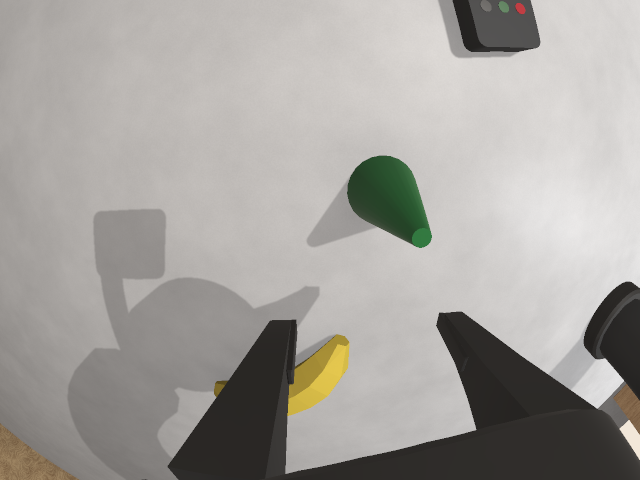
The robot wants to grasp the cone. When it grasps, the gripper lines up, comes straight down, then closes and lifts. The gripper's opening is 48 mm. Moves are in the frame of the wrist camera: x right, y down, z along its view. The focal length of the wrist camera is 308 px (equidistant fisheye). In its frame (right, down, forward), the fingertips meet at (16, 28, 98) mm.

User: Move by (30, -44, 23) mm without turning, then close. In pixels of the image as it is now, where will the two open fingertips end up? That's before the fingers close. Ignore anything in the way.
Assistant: (376, 199) and (481, 200)

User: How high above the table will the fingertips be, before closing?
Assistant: 49 mm

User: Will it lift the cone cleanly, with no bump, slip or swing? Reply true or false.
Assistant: false

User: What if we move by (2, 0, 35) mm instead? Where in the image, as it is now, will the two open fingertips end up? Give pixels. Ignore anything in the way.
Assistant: (307, 304) and (413, 299)

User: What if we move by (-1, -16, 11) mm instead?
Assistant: (296, 275) and (426, 271)

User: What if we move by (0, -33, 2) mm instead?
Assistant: (296, 226) and (437, 224)

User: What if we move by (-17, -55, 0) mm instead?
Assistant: (245, 160) and (388, 157)

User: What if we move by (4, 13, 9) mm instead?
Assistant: (311, 352) and (437, 344)

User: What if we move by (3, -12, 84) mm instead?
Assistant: (311, 266) and (391, 264)

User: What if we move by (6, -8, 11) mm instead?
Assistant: (314, 296) and (442, 290)

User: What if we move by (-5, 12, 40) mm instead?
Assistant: (292, 326) and (394, 323)
